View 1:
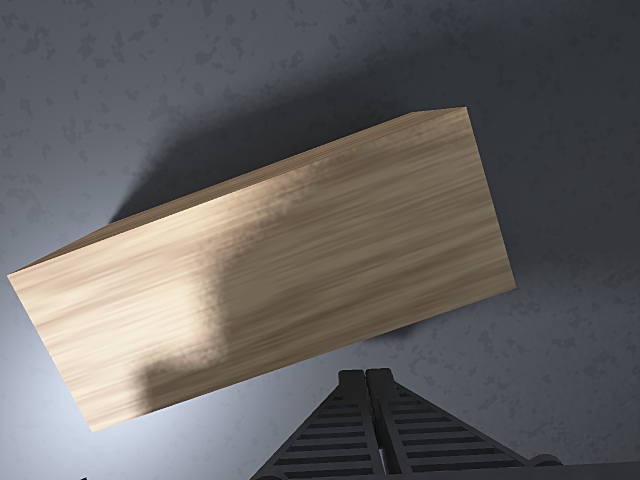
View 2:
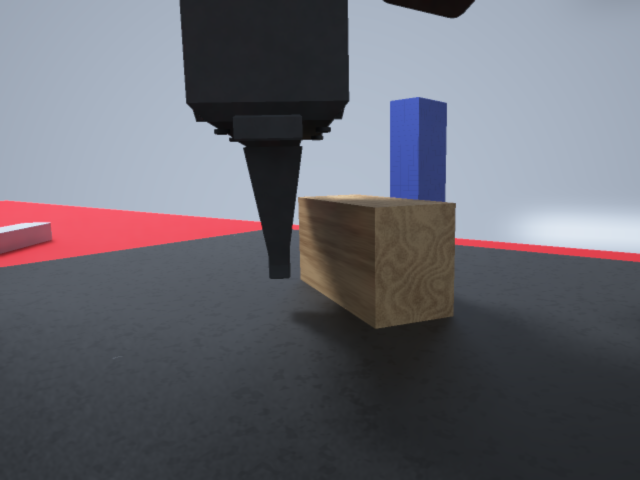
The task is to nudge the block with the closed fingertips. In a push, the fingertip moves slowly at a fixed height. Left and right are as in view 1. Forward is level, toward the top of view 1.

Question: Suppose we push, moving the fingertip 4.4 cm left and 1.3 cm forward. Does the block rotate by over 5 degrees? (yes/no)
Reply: yes
